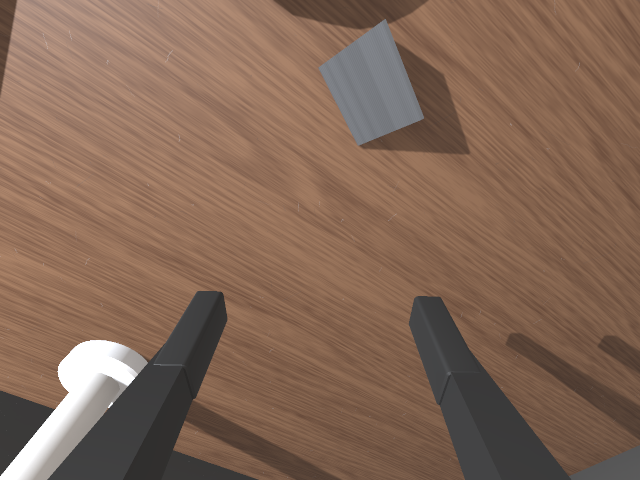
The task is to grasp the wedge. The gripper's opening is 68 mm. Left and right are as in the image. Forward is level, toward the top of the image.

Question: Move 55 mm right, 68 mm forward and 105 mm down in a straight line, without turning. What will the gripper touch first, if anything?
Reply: Nothing
